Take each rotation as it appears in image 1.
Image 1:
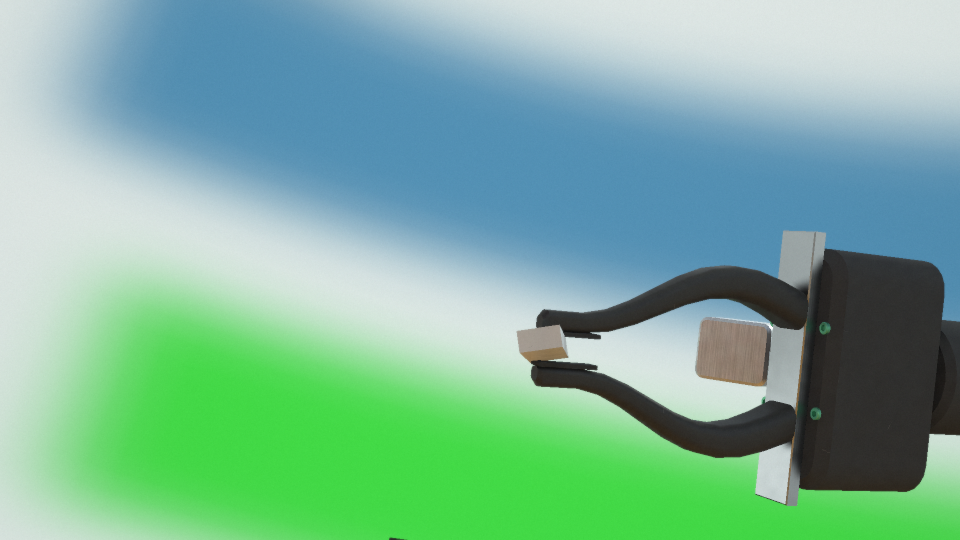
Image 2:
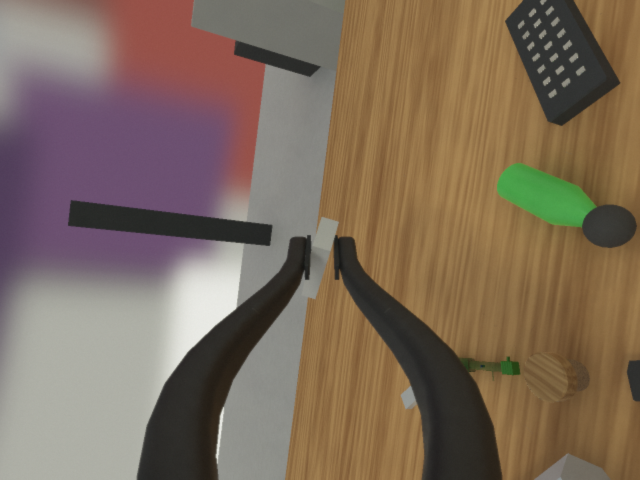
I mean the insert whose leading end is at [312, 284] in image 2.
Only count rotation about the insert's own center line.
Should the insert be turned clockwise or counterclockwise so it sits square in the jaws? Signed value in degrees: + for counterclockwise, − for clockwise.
-15
